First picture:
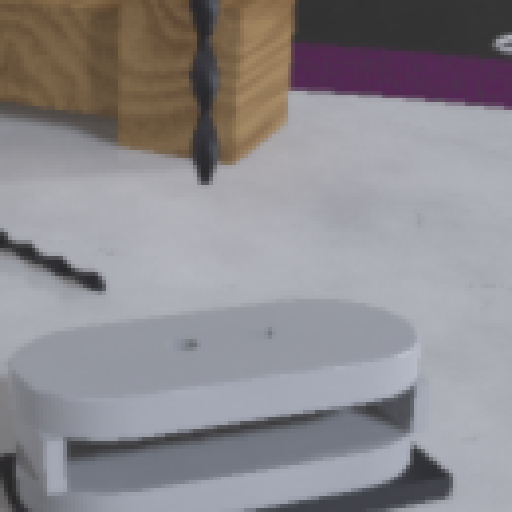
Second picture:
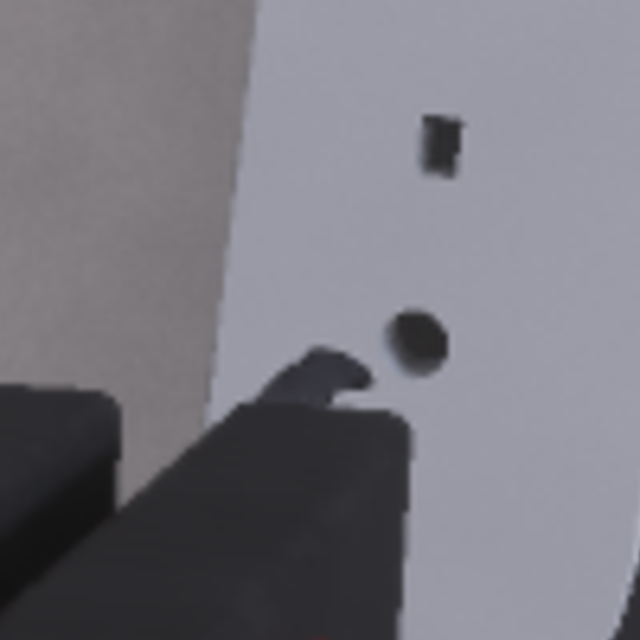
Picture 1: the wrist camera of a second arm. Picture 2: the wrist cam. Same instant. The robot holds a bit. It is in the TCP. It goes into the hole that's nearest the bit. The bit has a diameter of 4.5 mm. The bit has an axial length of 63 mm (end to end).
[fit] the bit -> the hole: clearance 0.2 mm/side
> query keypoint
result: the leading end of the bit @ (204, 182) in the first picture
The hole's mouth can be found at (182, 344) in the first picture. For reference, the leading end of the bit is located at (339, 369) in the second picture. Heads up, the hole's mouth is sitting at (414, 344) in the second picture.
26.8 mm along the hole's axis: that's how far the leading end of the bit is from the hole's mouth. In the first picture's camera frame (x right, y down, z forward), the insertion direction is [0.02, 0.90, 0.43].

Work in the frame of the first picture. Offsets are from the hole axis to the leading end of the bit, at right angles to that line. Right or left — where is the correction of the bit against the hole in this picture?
Left

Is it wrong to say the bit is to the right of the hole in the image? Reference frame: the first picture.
No

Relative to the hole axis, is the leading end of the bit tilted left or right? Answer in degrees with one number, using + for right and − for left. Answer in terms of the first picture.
0
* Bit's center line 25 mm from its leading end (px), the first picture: (204, 24)
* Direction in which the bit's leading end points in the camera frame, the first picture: [0.02, 0.90, 0.43]
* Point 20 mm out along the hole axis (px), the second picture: (357, 407)
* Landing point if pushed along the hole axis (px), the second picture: (417, 291)
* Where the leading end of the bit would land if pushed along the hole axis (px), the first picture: (204, 340)
